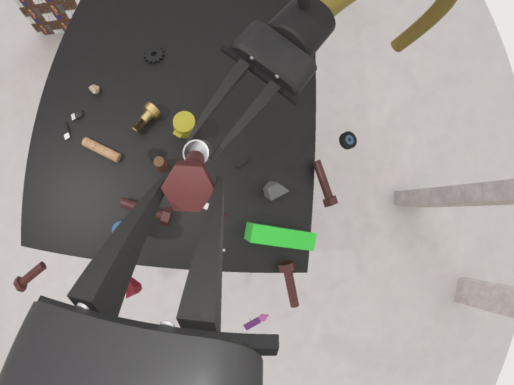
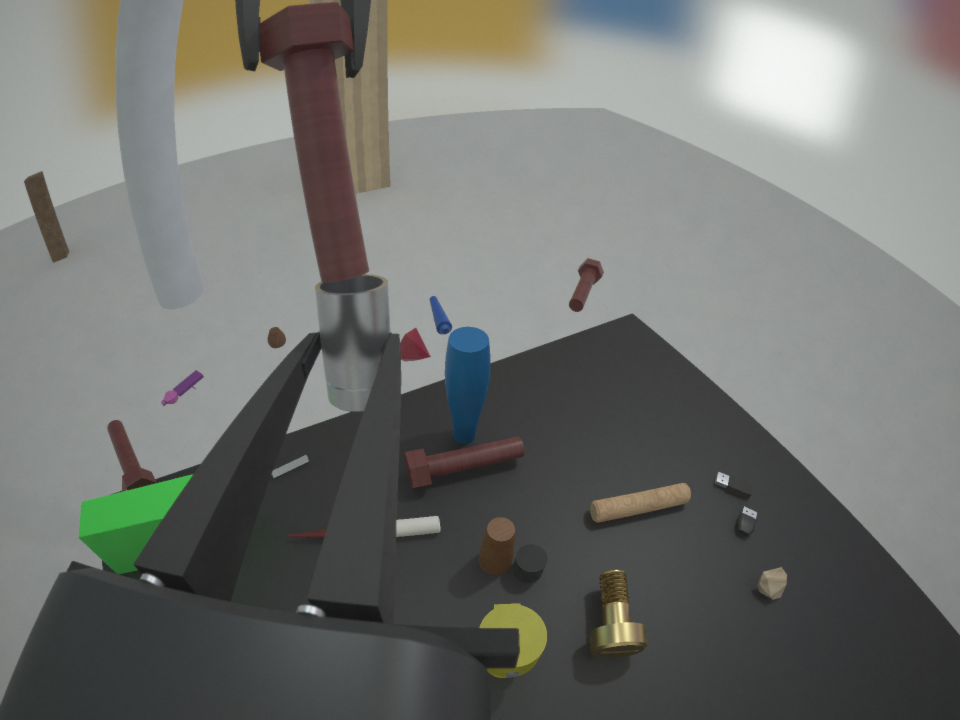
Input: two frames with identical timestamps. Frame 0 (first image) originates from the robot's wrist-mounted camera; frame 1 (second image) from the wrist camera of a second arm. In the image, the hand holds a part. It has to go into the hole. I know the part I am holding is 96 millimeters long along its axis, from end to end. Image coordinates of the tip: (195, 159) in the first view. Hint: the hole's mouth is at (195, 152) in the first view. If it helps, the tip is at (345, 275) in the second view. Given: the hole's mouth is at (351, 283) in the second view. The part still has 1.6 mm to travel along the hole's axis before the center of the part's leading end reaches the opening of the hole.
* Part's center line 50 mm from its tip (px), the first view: (192, 171)
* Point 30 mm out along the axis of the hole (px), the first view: (190, 154)
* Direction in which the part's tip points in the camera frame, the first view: [-0.18, -0.31, 0.93]
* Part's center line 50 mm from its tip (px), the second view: (320, 139)
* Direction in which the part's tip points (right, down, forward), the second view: [0.13, 0.92, 0.38]
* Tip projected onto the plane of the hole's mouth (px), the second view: (345, 279)
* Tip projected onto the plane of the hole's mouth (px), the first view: (195, 159)

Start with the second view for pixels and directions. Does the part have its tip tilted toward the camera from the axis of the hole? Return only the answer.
Yes

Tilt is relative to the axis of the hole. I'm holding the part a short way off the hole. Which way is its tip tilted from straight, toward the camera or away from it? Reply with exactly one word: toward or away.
toward

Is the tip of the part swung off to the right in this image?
Yes.

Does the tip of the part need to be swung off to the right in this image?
No.

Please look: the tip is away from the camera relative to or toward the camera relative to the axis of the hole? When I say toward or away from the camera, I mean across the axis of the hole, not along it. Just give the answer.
Away

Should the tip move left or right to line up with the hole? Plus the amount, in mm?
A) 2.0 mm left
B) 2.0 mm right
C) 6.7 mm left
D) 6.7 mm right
B
